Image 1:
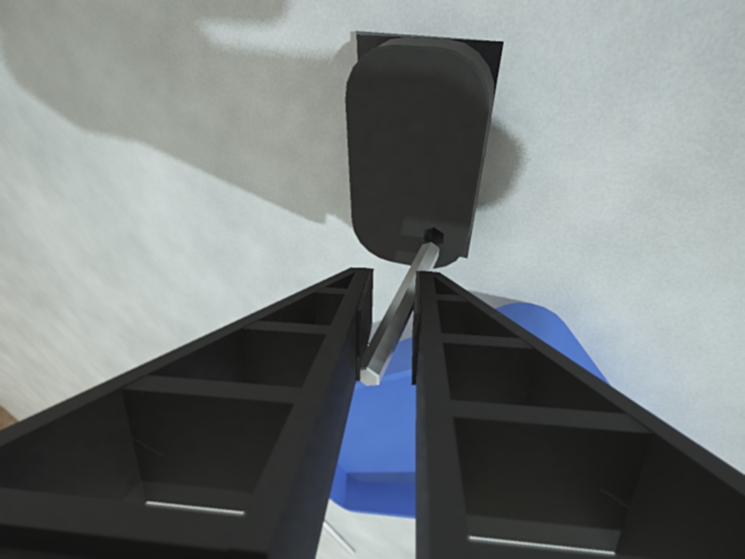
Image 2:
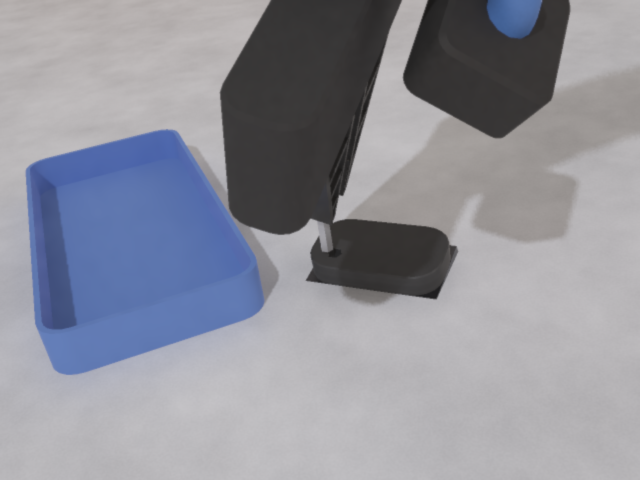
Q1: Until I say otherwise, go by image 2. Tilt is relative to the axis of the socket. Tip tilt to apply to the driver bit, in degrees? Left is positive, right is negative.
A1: -2°

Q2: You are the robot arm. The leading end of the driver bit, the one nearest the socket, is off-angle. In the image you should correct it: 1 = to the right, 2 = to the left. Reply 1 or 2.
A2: 1

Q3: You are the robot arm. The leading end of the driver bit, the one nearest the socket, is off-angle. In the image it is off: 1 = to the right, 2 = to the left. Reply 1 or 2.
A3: 2

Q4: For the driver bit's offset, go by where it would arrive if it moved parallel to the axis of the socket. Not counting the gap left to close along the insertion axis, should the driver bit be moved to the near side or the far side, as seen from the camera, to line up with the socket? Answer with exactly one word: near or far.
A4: near

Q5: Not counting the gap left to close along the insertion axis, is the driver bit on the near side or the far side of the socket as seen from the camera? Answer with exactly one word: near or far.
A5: far

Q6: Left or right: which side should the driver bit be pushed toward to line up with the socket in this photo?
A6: right

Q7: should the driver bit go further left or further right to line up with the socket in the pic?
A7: further right

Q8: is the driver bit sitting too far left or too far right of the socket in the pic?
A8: too far left
